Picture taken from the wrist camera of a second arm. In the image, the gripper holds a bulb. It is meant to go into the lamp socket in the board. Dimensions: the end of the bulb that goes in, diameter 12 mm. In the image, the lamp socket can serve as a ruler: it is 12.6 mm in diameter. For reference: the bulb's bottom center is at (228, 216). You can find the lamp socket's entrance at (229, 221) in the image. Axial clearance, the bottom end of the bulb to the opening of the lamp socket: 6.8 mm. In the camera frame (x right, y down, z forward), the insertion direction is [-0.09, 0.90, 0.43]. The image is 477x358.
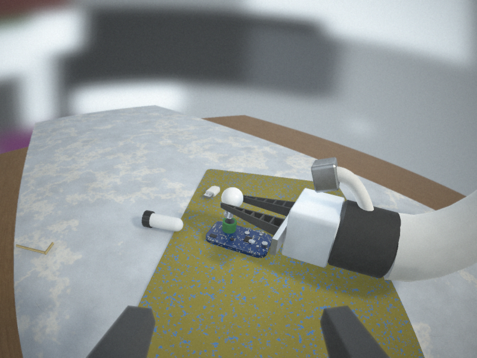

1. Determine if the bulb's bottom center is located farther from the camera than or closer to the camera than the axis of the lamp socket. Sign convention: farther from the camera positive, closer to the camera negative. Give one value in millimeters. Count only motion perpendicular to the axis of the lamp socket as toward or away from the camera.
1.0

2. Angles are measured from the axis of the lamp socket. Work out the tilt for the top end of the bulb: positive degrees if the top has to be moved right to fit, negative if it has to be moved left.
-6°

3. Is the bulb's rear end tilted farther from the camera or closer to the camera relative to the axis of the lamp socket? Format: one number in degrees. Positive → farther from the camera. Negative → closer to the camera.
-5
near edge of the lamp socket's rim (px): (229, 224)
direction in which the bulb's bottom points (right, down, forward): [-0.19, 0.85, 0.50]
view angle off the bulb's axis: 52°
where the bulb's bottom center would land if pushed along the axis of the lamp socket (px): (228, 220)
